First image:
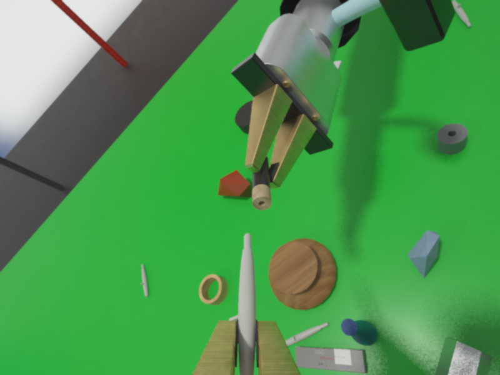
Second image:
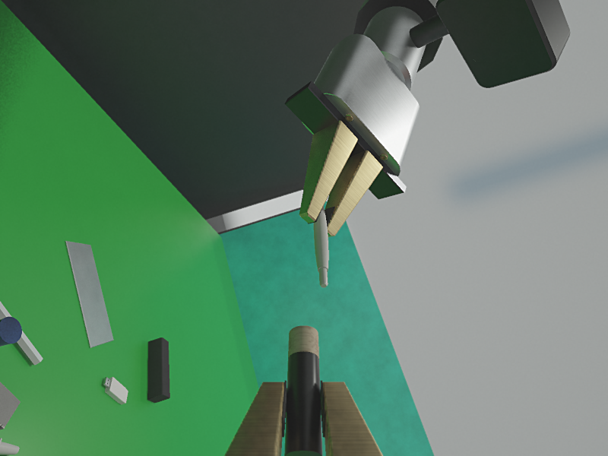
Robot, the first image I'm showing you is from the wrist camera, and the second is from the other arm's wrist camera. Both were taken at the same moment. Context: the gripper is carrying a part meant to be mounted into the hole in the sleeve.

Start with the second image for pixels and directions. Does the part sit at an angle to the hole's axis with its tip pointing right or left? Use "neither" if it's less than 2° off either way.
neither

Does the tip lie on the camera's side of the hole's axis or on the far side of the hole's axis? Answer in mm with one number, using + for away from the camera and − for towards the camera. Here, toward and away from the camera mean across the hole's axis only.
2.9

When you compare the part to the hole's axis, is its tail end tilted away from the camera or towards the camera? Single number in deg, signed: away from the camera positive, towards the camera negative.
0
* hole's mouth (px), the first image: (261, 203)
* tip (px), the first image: (247, 234)
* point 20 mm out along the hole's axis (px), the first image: (263, 230)
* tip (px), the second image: (323, 285)
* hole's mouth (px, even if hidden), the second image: (303, 334)
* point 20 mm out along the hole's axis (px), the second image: (303, 293)
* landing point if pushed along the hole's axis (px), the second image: (326, 337)
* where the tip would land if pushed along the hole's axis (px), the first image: (248, 197)

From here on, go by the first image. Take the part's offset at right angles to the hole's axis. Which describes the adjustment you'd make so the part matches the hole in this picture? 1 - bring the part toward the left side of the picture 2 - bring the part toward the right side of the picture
2

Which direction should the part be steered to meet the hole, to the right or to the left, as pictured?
It should be steered to the right.
